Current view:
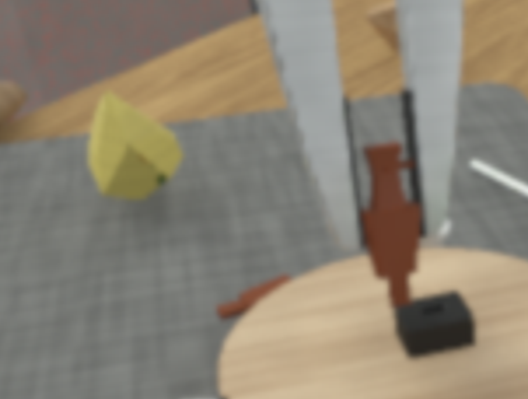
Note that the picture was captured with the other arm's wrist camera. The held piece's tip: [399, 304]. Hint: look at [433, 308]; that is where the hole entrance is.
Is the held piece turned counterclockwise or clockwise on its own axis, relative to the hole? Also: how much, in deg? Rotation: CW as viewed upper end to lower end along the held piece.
Unclear from this view: somewhere between 31 degrees clockwise and 37 degrees counterclockwise. A closer look or another angle would help.

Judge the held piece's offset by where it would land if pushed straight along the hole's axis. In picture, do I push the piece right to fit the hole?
Yes

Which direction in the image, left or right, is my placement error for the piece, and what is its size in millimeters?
Left, 7.5 mm

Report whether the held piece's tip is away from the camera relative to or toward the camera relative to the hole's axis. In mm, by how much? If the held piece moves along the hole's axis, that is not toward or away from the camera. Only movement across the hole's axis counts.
Toward, 1.3 mm

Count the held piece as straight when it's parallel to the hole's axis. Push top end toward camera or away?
toward

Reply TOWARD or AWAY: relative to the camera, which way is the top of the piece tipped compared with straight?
AWAY

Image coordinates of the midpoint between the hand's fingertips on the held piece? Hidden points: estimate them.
[391, 241]

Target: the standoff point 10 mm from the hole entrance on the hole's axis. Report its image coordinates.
[430, 270]

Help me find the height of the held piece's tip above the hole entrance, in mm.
2.5 mm

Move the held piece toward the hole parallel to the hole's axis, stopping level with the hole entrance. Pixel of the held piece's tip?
[400, 314]
